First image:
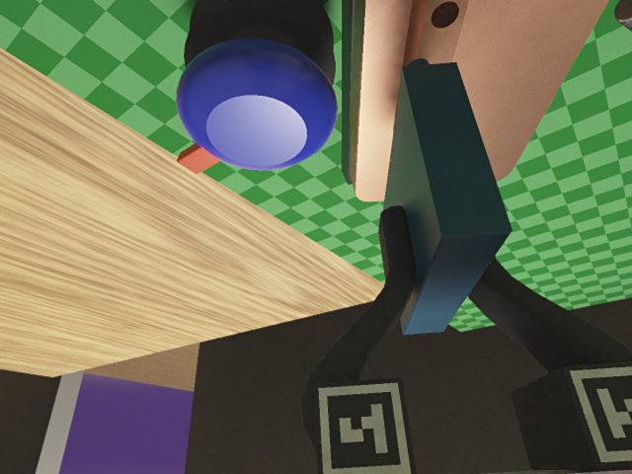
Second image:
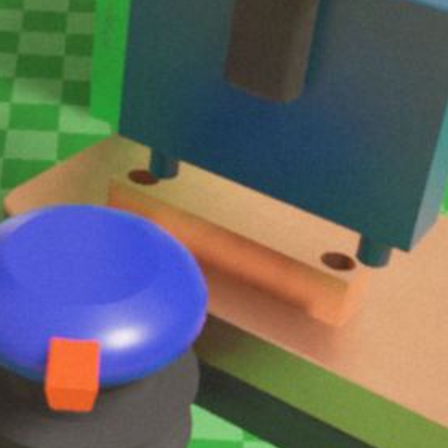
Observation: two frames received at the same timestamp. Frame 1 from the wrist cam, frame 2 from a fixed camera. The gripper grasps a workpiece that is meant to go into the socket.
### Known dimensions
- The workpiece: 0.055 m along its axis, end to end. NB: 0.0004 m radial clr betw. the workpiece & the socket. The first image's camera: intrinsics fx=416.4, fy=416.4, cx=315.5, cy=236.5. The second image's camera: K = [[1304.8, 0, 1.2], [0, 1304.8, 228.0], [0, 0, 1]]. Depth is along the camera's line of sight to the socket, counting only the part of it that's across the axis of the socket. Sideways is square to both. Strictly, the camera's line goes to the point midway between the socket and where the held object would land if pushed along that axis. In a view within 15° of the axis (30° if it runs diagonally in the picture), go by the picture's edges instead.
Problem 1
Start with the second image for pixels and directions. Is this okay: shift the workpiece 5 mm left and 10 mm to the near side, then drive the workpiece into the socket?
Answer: No. That move goes the wrong way. Tilt the workpiece's back end 5° to the far side, pivoting on its leading end. Move the workpiece 5 mm left and 10 mm to the far side. Then guide it straight in.
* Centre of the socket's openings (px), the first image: (428, 87)
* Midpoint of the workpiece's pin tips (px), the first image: (406, 129)
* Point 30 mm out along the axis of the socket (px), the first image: (459, 164)
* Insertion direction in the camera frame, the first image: [-0.14, -0.86, 0.49]
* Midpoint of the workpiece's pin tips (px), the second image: (263, 215)
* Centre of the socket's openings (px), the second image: (236, 217)
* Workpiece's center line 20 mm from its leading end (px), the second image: (278, 127)
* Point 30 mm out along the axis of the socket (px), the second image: (264, 85)
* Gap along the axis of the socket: 7 mm
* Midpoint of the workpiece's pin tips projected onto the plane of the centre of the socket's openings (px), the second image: (256, 247)
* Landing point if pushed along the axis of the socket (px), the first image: (401, 112)
